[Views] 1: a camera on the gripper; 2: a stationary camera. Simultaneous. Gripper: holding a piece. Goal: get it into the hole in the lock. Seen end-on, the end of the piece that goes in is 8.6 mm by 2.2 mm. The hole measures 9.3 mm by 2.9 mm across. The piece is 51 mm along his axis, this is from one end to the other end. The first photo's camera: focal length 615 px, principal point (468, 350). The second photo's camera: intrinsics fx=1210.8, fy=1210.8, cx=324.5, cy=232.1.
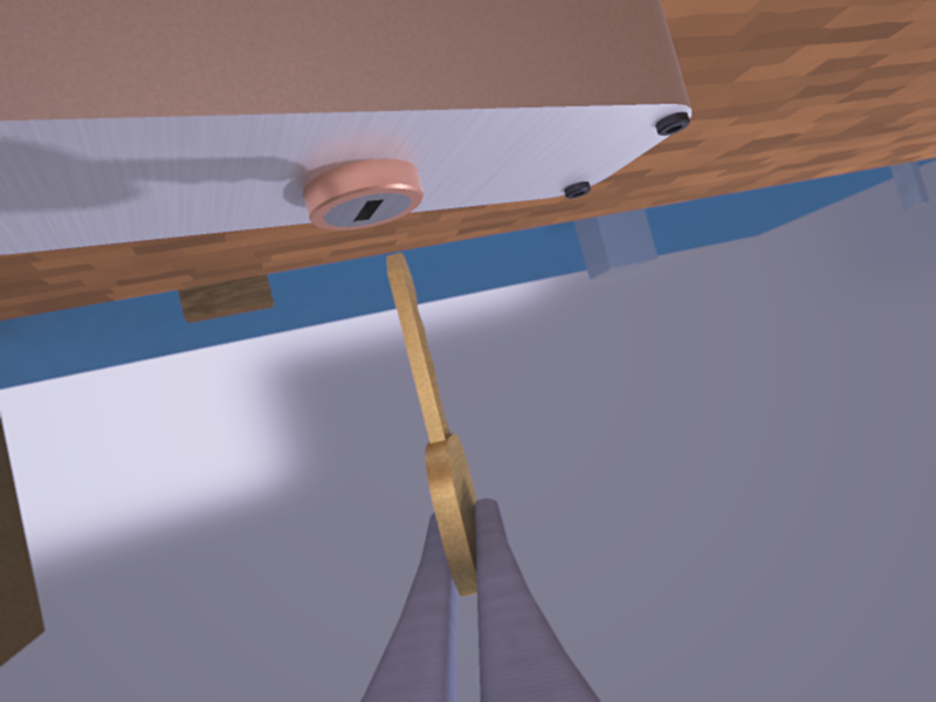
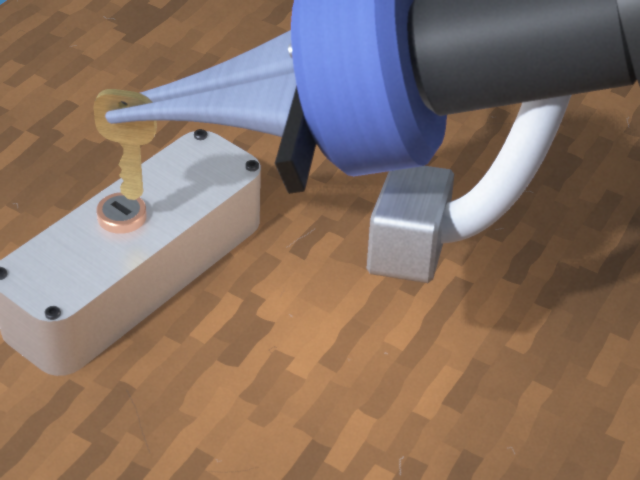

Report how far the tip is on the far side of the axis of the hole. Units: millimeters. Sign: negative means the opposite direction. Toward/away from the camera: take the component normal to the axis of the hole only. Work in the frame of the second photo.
-5.2
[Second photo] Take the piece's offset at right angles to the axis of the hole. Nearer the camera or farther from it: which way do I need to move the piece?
Farther from it.
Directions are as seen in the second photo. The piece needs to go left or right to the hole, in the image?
Left
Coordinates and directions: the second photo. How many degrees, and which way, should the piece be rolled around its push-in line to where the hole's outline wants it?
30° clockwise.
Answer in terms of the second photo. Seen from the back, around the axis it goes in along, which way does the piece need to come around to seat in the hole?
Clockwise
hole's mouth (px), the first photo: (368, 210)
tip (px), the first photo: (395, 256)
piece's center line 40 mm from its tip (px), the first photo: (460, 512)
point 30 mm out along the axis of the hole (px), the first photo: (412, 388)
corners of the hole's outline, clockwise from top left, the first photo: (367, 200), (384, 198), (368, 219), (352, 221)
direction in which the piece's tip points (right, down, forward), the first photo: [-0.25, -0.97, 0.06]
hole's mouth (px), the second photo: (121, 208)
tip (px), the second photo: (132, 197)
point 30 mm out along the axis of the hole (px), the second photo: (115, 149)
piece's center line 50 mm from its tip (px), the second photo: (123, 94)
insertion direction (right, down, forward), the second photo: [-0.05, 0.71, 0.70]
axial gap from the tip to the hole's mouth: 10.0 mm
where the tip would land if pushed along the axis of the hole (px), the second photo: (133, 216)
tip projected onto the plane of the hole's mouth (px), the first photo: (380, 194)
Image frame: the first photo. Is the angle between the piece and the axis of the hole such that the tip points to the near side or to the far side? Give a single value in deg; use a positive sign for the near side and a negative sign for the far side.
0
